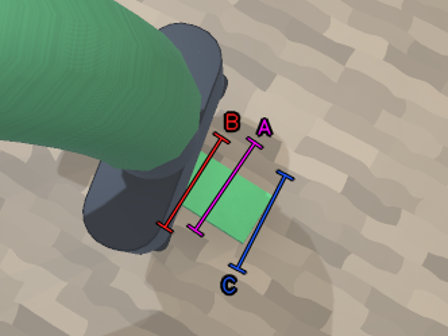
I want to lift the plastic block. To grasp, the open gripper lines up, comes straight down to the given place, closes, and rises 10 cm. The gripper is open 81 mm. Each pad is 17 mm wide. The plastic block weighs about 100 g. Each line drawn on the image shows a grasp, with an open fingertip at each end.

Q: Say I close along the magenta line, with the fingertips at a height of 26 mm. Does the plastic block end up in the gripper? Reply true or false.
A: true
